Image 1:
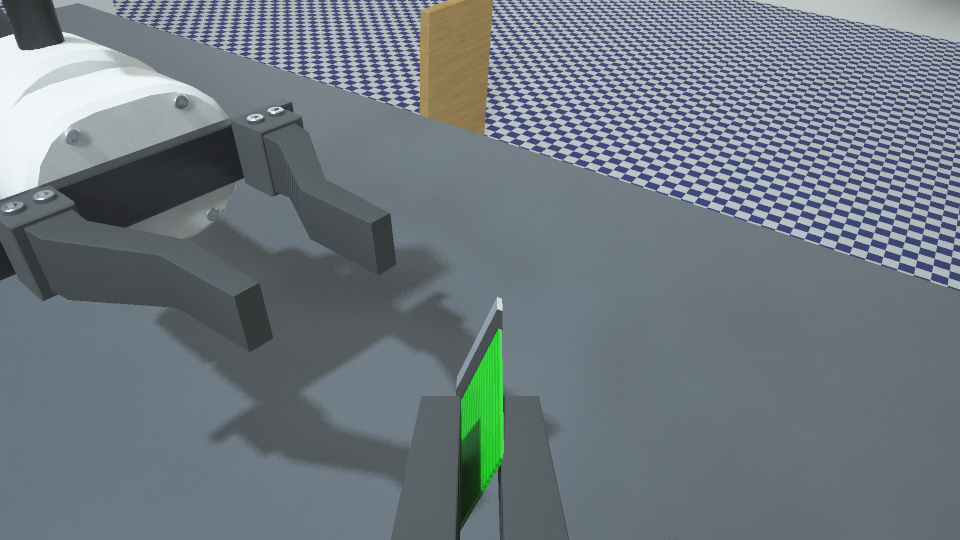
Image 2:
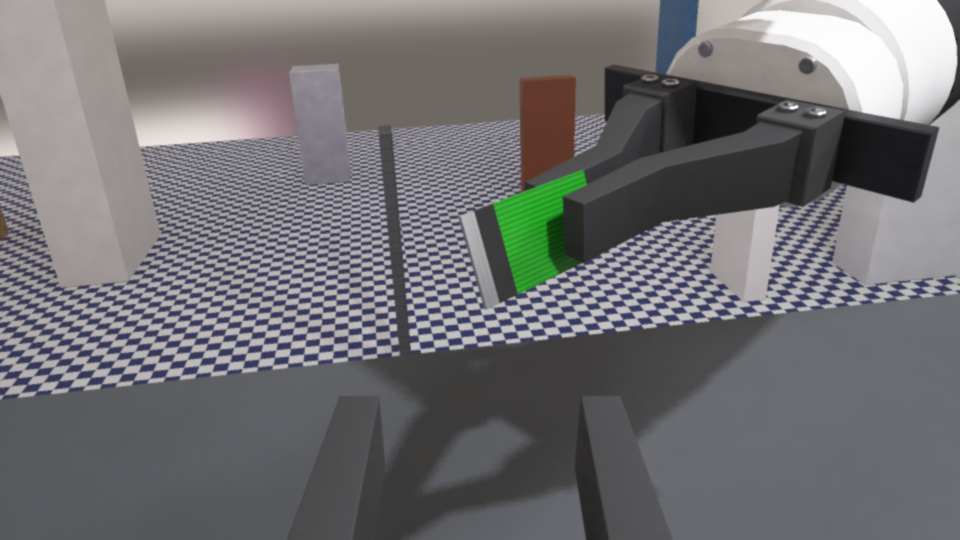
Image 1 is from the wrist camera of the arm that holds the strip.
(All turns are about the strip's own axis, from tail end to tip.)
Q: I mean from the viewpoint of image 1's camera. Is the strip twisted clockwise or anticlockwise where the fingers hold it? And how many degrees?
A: 21.5 deg clockwise
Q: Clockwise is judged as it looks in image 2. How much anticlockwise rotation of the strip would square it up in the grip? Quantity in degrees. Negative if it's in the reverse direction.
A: -21.5
